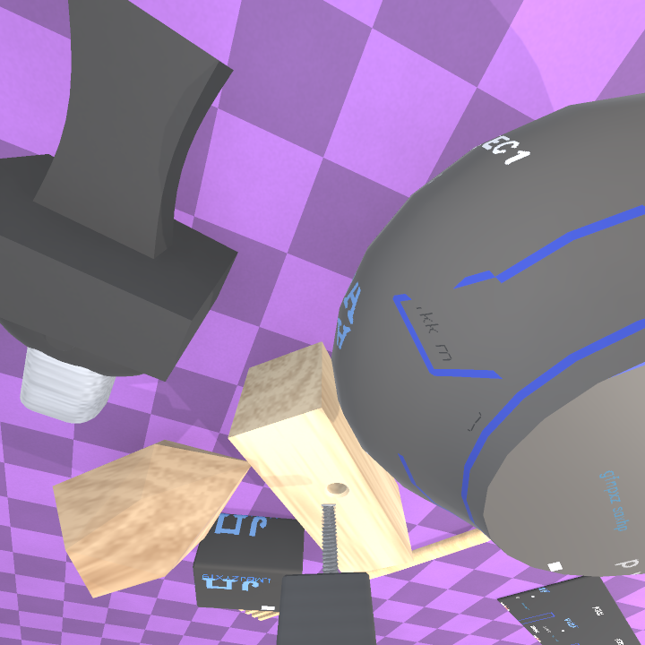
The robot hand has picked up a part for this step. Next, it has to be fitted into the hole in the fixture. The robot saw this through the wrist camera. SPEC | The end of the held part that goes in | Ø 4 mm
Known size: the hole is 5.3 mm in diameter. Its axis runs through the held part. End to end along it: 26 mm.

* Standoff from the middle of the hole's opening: 5.0 mm

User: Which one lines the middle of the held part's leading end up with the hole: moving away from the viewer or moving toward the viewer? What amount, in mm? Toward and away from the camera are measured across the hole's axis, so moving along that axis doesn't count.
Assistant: Away, 2.2 mm

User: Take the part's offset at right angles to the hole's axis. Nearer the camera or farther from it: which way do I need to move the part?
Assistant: Farther from it.
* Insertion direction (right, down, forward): [0.00, -0.50, 0.86]
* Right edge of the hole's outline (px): [346, 490]
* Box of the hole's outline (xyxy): [326, 484, 346, 496]
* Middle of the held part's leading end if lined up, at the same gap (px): [337, 508]
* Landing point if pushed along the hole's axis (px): [328, 485]
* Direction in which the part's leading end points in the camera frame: [-0.02, -0.89, 0.46]

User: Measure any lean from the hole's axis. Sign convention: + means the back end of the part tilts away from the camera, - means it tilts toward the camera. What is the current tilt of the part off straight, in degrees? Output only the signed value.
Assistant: +32

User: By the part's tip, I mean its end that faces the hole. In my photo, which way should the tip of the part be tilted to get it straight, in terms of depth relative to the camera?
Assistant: Away from the camera
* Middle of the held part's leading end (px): [328, 504]
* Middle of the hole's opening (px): [336, 490]
